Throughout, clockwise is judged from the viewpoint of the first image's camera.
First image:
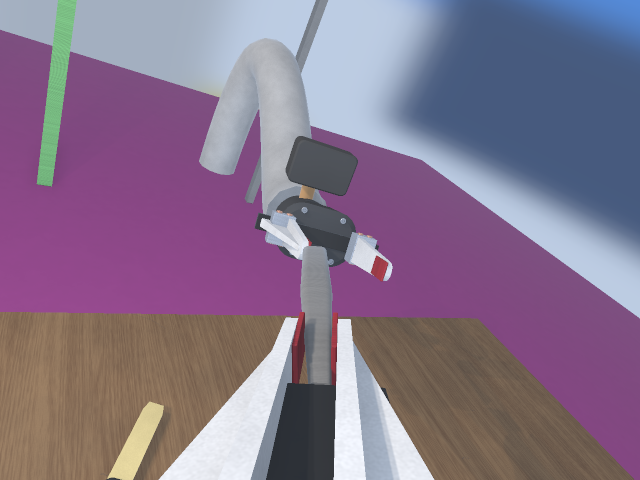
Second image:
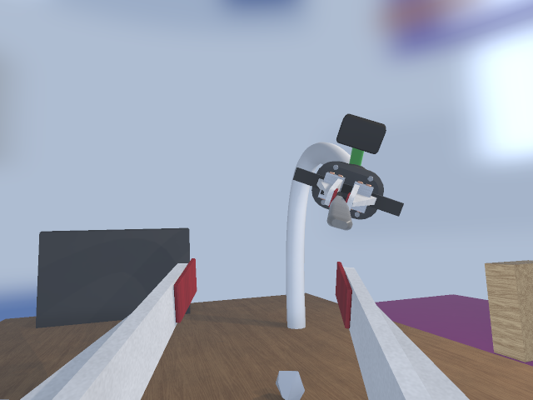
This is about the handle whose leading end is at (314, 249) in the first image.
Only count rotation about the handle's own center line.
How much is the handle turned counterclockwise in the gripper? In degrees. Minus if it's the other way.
-4
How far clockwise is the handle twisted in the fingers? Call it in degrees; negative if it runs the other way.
+4
